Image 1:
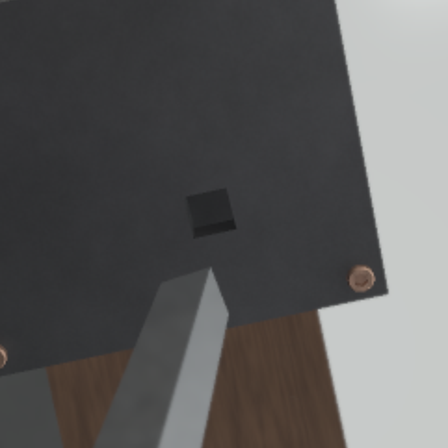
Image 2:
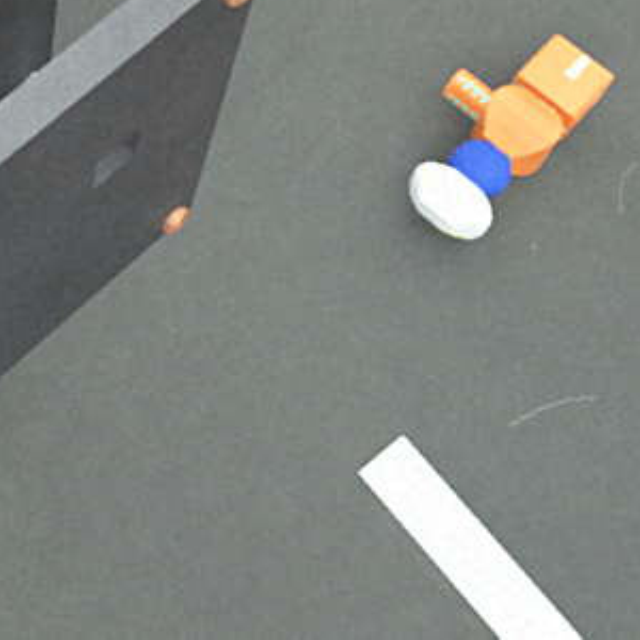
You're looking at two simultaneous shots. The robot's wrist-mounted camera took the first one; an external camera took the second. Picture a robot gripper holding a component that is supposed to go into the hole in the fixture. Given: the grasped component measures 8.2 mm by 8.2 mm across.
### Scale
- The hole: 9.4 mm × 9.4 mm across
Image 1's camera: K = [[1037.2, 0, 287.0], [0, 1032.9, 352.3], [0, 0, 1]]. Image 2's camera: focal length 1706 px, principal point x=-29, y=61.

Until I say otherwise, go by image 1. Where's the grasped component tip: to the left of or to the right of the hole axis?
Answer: Left
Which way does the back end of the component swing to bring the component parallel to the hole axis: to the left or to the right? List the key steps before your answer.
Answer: Leading end at x=195, y=298
30 mm back along its center line: x=171, y=375
If it were straight, that would be at x=187, y=389
The difference has a component of 16.9 px to the left
At about 7.71 px/mm, that's 16.9 / 7.71 = 2.2 mm
Its back end leans asin(2.2 / 30) = 4° that way, so its leading end points to the right
=> Right
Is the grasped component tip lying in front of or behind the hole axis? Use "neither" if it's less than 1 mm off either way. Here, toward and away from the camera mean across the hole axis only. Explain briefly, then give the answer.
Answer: Image 1: leading end at x=195, y=298, hole at x=209, y=213
Image 2: leading end at x=376, y=459, hole at x=116, y=158
Let g be the gap along the axis, d the offset away from image 1's camera, and s the offset to the right in image 1
s ≈ -1.6 mm
In image 1 it looks 13.4 mm out along the axis: 0.32 g + 0.95 d + 0.01 s = 13.4
In image 2 it looks 56.0 mm out along the axis: 0.97 g + 0.17 d - 0.2 s = 56.0
Solving: g = 58.4 mm, d = -5.5 mm
=> In front
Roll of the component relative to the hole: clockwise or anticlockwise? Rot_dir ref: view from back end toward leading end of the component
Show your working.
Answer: Across its leading end, its midline runs from x=170, y=306 to x=219, y=290
Matched to the hole, that would run from x=169, y=303 to x=220, y=293
So it's rolled about 7° anticlockwise
=> Anticlockwise
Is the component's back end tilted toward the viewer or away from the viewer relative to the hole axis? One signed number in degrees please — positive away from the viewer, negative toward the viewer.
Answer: -3
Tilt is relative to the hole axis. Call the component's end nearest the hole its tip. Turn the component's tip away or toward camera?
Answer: toward
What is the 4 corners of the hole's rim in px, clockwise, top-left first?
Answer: x=182, y=197, x=226, y=187, x=236, y=229, x=193, y=238
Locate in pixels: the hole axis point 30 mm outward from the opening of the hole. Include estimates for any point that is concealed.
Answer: x=206, y=266
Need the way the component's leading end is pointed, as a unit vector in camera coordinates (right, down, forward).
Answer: [0.02, -0.39, 0.92]
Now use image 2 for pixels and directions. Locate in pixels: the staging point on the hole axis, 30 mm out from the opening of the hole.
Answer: x=257, y=292
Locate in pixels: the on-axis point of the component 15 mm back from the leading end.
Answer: x=450, y=545
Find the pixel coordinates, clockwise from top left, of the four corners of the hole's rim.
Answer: x=97, y=163, x=140, y=127, x=135, y=153, x=92, y=189
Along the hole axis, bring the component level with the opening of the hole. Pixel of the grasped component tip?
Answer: x=89, y=181
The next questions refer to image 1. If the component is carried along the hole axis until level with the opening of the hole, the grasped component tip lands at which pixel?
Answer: x=204, y=186
